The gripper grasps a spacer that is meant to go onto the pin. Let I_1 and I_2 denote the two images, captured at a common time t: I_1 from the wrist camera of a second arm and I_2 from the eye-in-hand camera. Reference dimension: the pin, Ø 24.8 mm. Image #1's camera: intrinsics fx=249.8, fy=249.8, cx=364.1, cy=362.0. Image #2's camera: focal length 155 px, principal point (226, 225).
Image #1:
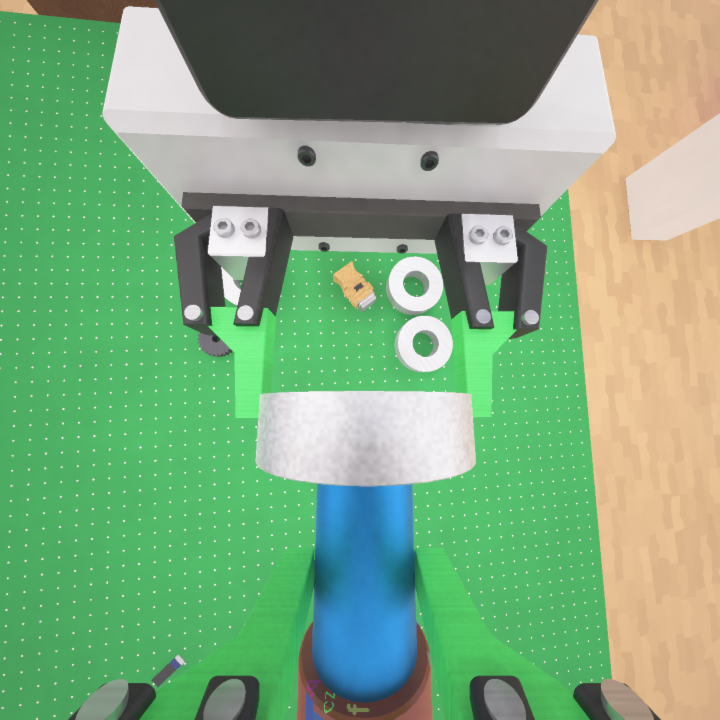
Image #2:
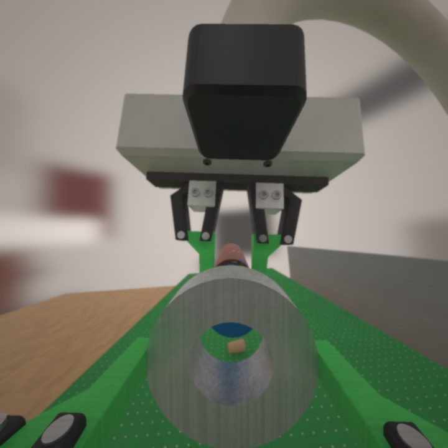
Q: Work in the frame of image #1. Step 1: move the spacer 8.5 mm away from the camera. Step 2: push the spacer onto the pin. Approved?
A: Not yet. That move goes the wrong way. Move the spacer 8.5 mm towards the camera. Then push it straight on.
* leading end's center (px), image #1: (365, 453)
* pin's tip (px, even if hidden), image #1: (364, 462)
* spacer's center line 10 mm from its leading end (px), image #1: (365, 419)
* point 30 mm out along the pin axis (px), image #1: (364, 352)
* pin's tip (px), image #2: (232, 311)
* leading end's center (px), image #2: (231, 330)
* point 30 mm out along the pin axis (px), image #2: (233, 372)
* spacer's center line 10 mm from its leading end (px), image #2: (231, 347)
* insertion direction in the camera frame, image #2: [0.02, -0.01, 1.00]
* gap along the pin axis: 0.8 mm
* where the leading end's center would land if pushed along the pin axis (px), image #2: (231, 329)
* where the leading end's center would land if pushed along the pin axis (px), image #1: (365, 456)
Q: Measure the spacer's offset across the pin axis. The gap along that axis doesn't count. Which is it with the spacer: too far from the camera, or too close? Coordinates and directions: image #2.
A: Too far from the camera, 8.5 mm.
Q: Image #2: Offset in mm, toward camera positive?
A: -8.5 mm
